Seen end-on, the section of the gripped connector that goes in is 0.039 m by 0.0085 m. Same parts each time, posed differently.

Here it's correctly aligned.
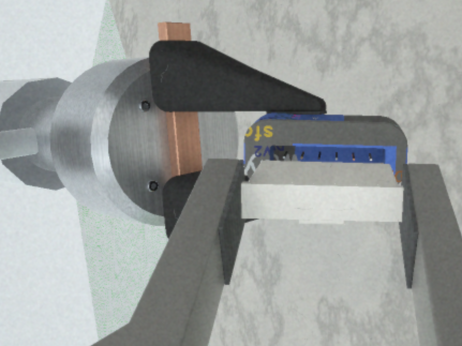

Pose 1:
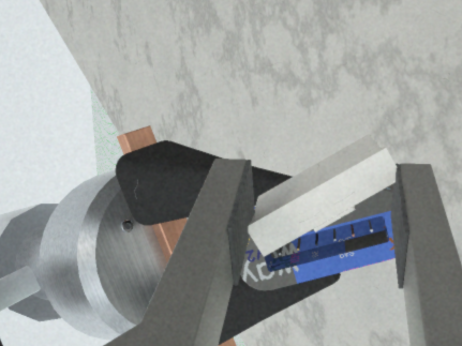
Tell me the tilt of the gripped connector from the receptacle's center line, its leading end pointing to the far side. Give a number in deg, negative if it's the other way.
1
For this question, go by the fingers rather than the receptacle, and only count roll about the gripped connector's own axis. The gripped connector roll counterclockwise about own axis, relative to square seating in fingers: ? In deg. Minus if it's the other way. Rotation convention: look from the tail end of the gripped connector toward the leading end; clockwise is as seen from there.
31
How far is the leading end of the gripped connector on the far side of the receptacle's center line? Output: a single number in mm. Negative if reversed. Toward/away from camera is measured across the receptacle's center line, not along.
-22.3
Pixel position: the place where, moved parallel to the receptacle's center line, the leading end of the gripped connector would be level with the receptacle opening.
(320, 174)
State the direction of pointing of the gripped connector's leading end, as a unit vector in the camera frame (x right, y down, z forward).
[-0.09, -0.17, 0.98]
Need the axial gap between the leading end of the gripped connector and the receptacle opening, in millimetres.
2.4 mm

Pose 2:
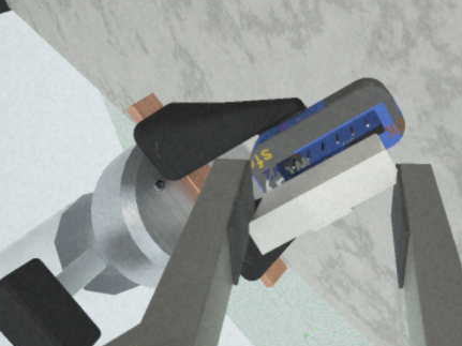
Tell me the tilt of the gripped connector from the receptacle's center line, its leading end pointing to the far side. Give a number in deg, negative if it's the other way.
5
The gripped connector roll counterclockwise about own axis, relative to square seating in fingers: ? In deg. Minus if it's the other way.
31
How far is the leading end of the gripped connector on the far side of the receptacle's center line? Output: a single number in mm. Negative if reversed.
1.0
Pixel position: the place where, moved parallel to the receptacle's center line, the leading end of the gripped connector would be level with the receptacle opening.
(324, 151)
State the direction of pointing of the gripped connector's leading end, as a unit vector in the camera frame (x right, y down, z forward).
[-0.02, -0.19, 0.98]
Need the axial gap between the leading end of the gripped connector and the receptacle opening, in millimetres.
25.6 mm

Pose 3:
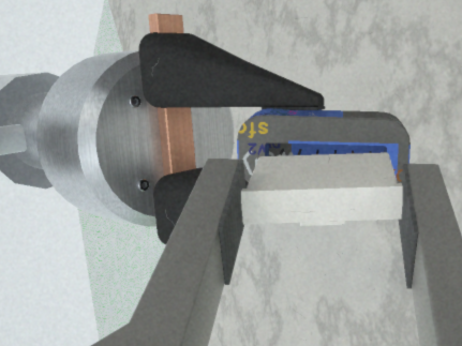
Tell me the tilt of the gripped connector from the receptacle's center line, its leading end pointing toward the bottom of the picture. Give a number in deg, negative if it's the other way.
-6
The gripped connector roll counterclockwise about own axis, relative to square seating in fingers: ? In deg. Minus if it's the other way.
3
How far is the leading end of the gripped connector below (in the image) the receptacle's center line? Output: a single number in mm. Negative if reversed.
0.2
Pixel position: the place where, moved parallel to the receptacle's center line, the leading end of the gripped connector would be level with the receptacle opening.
(325, 158)
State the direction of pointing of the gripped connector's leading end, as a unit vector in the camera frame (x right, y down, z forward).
[-0.03, -0.30, 0.95]
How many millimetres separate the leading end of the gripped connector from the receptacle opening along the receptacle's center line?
Hard to tell when looking along the axis: roughly 6 to 24 mm. A side view would settle it.

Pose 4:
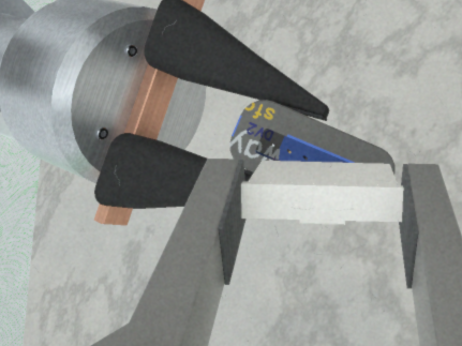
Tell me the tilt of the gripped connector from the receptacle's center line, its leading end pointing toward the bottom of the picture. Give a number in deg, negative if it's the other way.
-7
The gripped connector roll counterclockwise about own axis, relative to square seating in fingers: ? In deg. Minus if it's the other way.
0
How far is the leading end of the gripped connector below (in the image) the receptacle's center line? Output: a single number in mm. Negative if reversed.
2.1
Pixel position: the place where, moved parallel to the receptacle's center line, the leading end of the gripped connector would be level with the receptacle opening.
(318, 169)
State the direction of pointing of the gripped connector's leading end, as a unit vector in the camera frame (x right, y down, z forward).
[-0.02, -0.19, 0.98]
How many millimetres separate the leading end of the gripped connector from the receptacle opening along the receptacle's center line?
Hard to tell when looking along the axis: roughly 11 to 30 mm. A side view would settle it.

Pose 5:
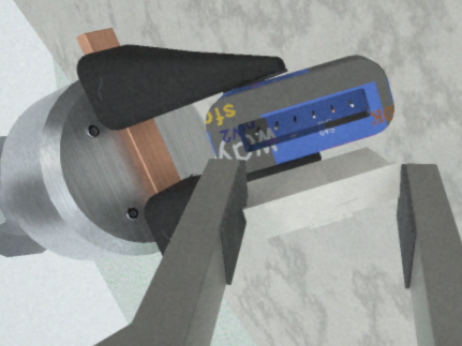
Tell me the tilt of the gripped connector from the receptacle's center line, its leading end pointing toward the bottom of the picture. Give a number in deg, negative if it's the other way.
3
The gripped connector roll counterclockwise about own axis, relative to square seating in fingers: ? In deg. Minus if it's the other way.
16
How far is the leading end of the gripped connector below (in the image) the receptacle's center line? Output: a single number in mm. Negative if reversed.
17.0
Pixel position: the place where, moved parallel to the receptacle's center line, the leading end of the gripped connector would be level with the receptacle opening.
(310, 175)
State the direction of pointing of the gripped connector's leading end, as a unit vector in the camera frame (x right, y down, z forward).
[-0.22, -0.16, 0.96]
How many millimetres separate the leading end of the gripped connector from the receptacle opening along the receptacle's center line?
Hard to tell when looking along the axis: roughly 0 to 14 mm. A side view would settle it.

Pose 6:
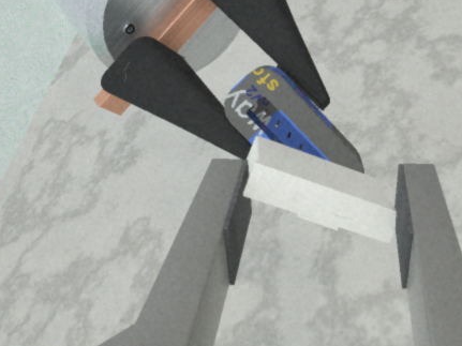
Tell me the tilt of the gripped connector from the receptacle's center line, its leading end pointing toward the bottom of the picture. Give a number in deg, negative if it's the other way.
-4
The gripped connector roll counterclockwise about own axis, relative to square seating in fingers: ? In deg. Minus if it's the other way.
-22
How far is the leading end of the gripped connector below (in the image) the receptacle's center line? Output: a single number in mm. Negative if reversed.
1.5
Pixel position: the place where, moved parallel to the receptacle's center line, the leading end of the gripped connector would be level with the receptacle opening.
(313, 149)
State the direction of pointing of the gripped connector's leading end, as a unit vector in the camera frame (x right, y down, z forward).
[-0.18, -0.27, 0.95]
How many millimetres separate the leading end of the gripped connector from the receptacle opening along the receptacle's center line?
Hard to tell when looking along the axis: roughly 21 to 41 mm. A side view would settle it.
